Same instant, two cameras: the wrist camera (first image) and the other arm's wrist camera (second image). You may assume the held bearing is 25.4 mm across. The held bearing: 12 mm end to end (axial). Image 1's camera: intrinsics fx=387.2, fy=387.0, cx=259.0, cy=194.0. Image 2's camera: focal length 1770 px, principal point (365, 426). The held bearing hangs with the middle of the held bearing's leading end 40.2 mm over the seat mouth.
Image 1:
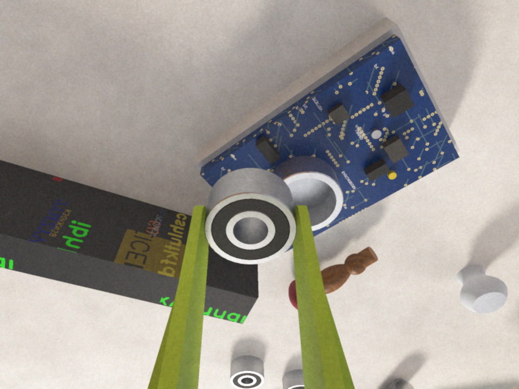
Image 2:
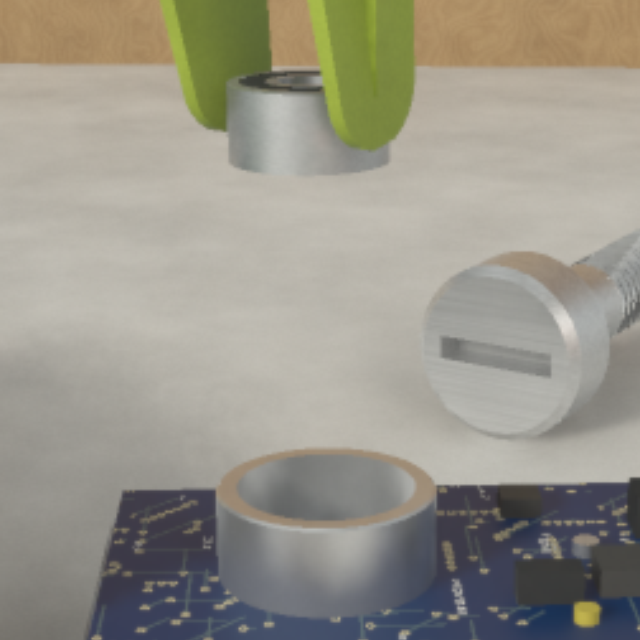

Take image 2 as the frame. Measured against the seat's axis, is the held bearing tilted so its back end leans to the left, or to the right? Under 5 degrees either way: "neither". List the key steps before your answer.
Leading end at (309, 160)
10 mm back along its center line: (308, 96)
If it were straight, that would be at (308, 96)
The difference has a component of 0.1 px to the left
At about 6.43 px/mm, that's 0.1 / 6.43 = 0.0 mm
Its back end leans asin(0.0 / 10) = 0° that way
=> neither

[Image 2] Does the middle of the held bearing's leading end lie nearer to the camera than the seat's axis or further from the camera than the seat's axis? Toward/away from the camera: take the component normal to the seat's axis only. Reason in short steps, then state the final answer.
Image 2: leading end at (309, 160), seat at (326, 485)
Image 1: leading end at (250, 204), seat at (306, 203)
Let g be the gap along the axis, d the offset away from image 2's camera, and s the offset to the right in image 2
s ≈ -2.0 mm
In image 2 it looks 51.3 mm out along the axis: 0.93 g + 0.37 d = 51.3
In image 1 it looks -3.1 mm out along the axis: 0.6 g - 0.74 d - 0.3 s = -3.1
Solving: g = 40.2 mm, d = 37.6 mm
=> further

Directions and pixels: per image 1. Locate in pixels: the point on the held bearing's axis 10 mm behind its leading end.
(250, 225)

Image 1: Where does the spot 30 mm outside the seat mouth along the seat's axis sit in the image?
(316, 252)

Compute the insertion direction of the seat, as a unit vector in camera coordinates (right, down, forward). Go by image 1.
[-0.02, -0.57, 0.82]

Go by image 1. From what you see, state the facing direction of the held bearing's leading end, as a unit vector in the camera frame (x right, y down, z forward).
[-0.01, -0.56, 0.83]

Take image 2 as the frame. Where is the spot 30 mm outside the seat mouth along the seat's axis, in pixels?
(324, 286)

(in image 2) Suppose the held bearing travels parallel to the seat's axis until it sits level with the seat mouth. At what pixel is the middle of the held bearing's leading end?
(312, 401)

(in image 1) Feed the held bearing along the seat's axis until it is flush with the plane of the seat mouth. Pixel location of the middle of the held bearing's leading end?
(250, 143)
